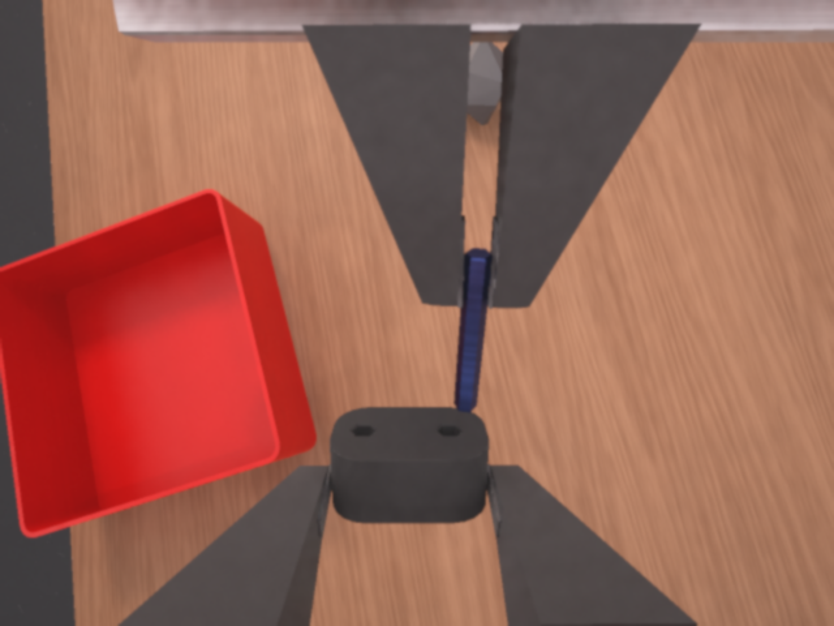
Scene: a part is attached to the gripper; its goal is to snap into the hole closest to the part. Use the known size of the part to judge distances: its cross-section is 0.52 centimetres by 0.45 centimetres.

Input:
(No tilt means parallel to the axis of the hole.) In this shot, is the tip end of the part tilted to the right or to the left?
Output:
It's tilted to the left.
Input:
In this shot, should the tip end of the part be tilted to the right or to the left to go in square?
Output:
It should be tilted to the right.
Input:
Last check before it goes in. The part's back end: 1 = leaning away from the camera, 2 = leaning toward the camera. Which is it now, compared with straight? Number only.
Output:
2
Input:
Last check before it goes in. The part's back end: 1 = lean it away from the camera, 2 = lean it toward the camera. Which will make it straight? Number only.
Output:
1
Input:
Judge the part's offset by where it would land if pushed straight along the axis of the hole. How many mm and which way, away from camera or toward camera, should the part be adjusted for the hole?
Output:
2.9 mm away from the camera.
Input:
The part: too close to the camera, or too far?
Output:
Too close
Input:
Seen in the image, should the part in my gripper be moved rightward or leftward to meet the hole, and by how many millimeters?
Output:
Leftward, 3.4 mm
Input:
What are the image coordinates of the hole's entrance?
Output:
[449, 429]
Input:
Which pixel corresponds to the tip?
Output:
[465, 405]
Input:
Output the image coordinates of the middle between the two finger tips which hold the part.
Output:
[474, 303]
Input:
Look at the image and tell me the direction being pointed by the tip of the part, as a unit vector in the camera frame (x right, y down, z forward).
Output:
[-0.01, 0.82, 0.58]
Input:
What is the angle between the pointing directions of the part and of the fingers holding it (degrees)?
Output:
13
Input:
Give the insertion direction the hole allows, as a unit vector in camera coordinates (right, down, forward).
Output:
[-0.01, 0.96, 0.29]
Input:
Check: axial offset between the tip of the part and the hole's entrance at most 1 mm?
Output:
No
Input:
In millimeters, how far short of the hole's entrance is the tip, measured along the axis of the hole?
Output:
7.9 mm
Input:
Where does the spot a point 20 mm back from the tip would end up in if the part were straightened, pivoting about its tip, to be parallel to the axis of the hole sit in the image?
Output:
[468, 321]
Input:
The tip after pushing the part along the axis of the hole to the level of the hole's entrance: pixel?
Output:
[463, 436]
